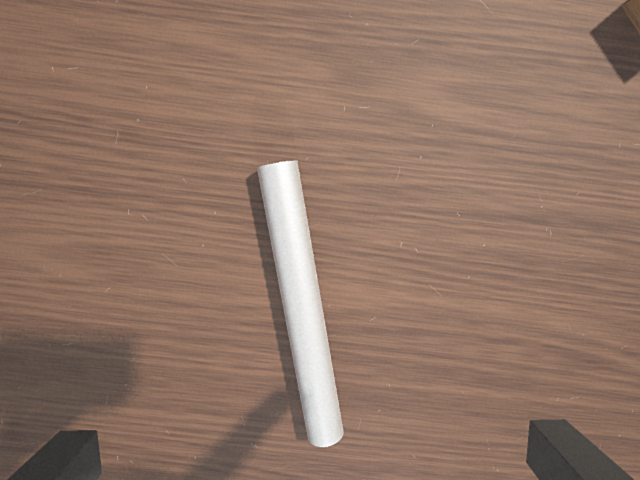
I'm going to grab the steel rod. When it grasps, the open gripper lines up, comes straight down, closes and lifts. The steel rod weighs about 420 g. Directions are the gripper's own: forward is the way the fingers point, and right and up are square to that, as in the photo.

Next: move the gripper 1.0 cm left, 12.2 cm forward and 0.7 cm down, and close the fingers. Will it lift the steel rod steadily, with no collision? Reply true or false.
true
